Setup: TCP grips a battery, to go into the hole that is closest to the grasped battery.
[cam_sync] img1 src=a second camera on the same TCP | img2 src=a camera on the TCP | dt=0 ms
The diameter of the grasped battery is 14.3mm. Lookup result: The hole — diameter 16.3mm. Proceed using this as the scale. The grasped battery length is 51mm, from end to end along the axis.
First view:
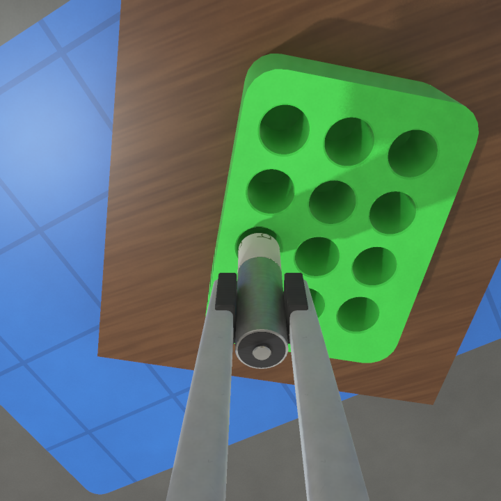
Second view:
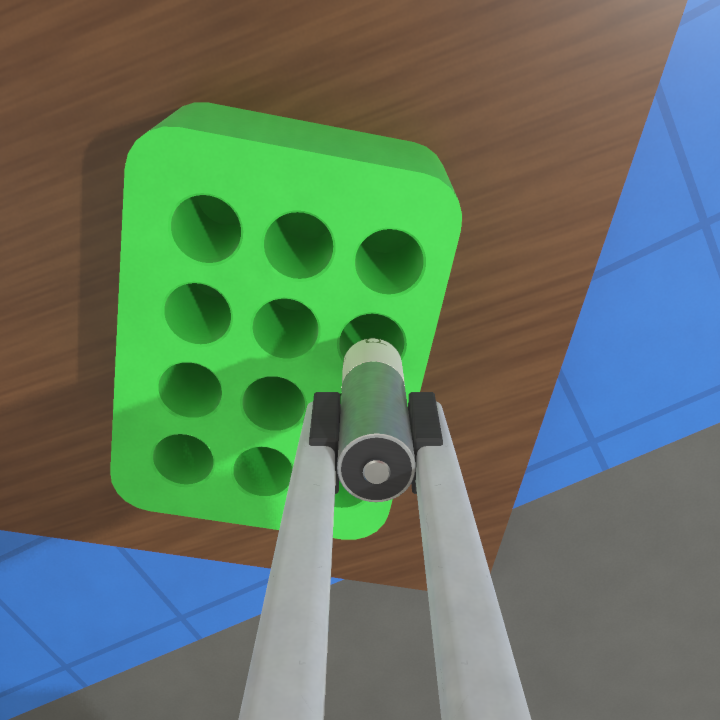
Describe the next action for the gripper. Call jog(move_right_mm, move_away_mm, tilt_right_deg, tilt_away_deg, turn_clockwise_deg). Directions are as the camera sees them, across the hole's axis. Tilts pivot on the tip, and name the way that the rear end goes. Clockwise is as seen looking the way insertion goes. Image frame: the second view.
jog(0.0, -2.5, 0, 5, 0)
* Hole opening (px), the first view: [258, 247]
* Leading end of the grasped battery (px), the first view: [259, 250]
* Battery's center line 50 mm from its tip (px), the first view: [261, 350]
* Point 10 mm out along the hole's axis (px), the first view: [259, 261]
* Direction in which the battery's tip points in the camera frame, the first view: [0.00, -0.54, 0.84]
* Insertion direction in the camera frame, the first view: [0.00, -0.46, 0.89]
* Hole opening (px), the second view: [371, 344]
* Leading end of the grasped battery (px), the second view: [372, 365]
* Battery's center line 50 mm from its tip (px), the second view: [376, 469]
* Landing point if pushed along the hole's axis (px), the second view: [372, 353]
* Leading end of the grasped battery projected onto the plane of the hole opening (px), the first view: [258, 241]

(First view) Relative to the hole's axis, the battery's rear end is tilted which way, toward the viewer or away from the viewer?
Away

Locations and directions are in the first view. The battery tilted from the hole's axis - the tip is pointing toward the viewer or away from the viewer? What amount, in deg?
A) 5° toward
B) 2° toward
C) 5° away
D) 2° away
A
